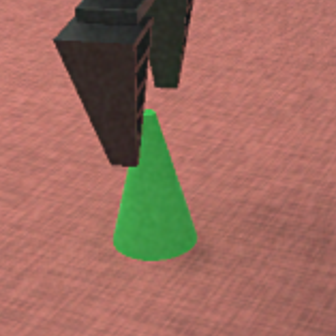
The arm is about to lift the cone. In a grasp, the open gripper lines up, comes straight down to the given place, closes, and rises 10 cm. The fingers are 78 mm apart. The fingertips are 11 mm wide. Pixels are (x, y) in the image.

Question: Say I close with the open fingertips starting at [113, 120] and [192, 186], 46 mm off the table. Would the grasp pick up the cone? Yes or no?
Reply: Yes
